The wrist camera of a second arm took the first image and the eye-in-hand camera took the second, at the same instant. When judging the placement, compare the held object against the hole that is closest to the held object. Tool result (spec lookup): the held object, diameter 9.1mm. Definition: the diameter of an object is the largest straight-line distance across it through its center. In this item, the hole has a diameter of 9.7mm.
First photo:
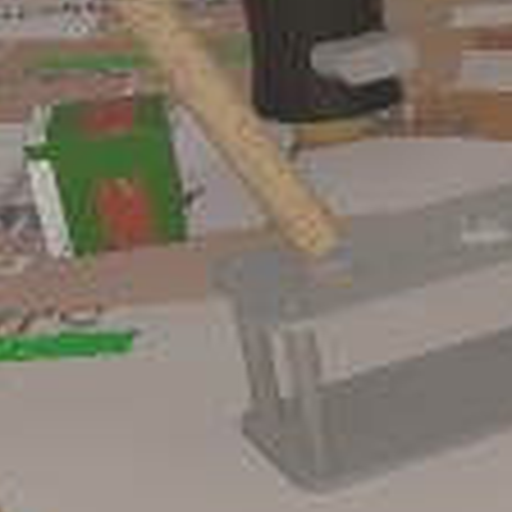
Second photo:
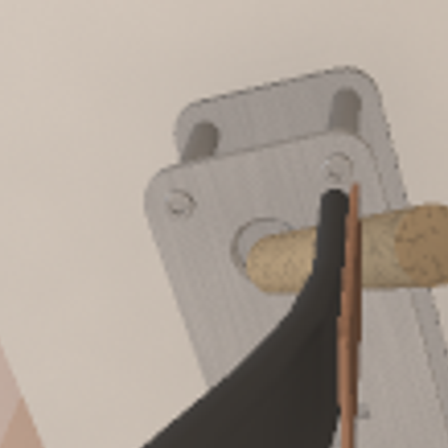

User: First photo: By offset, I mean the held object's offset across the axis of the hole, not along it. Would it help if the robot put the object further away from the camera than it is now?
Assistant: No
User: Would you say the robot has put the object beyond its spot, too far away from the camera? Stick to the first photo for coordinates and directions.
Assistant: Yes
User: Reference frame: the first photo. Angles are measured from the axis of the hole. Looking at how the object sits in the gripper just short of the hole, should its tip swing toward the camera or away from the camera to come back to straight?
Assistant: Its tip should swing 20° away from the camera.
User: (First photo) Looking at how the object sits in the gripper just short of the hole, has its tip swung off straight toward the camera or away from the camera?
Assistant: Its tip has swung 20° toward the camera.
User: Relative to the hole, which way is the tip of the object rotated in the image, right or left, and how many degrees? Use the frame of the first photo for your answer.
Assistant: Right, 28 degrees
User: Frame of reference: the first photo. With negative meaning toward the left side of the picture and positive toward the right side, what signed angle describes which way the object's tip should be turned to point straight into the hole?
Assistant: -28°
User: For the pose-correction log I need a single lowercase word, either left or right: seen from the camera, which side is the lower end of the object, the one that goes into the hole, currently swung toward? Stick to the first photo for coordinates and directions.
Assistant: right
